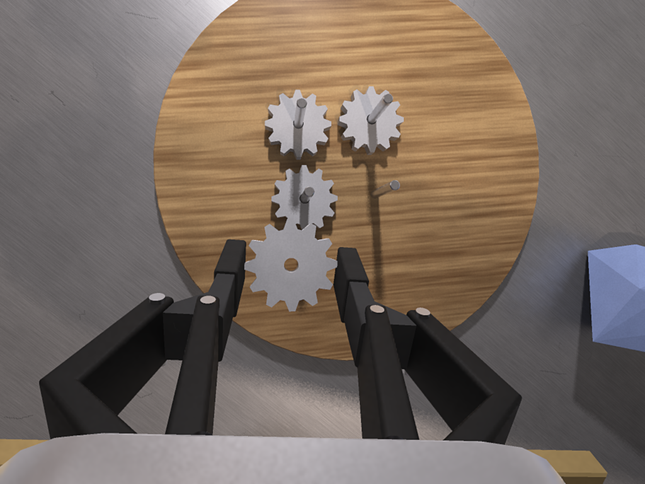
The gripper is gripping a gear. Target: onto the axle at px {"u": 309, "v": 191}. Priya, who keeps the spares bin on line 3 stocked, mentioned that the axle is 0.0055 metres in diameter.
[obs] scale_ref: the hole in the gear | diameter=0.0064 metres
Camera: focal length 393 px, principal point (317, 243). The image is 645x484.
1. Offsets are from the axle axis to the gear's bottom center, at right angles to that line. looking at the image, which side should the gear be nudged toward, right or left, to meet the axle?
right
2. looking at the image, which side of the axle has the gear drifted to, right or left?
left
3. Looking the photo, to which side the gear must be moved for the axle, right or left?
Right
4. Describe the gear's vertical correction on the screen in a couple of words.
Move it up
